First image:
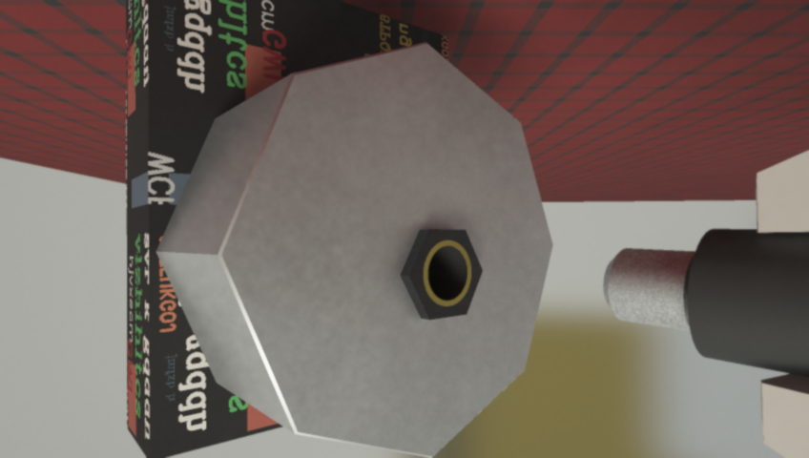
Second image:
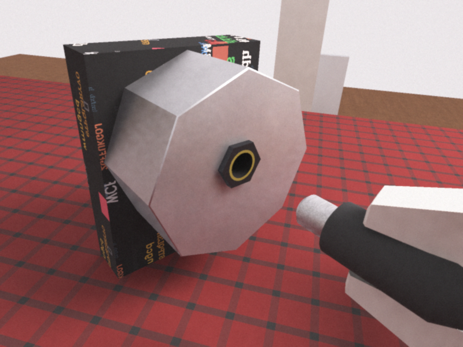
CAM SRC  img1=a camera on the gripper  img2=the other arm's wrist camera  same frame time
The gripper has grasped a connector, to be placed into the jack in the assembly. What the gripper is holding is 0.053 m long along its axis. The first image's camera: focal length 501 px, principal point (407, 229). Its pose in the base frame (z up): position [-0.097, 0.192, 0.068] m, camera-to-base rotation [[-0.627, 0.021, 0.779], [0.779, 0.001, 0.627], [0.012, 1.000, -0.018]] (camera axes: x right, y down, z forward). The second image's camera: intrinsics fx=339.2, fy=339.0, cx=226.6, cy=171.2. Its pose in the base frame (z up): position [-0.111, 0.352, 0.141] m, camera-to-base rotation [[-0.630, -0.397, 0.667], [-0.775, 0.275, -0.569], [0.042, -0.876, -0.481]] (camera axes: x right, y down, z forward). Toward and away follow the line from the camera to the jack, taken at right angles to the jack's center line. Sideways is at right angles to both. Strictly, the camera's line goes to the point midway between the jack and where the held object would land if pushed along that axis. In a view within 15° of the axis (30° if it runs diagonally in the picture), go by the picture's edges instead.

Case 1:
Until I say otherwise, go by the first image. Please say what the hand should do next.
Swing the connector's back end 2° closer to the camera, pivoting on its tip. Shift the connector 3 mm closer to the camera. Then guide it straight in.
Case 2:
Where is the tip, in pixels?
(615, 283)
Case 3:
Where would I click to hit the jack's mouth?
(448, 273)
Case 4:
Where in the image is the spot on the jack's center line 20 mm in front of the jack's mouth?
(524, 278)
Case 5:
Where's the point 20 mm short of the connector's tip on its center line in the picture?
(763, 298)
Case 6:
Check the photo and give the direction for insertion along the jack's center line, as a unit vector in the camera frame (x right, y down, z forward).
[-0.63, 0.02, 0.78]
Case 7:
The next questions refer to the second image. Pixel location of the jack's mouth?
(242, 165)
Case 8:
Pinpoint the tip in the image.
(304, 207)
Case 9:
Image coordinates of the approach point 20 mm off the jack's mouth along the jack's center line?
(277, 185)
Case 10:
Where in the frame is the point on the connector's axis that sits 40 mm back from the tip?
(421, 276)
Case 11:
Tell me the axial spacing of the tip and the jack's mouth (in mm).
36 mm
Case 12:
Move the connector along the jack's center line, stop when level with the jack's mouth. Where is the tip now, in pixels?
(236, 167)
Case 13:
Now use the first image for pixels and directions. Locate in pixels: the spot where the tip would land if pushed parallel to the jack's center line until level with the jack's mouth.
(458, 272)
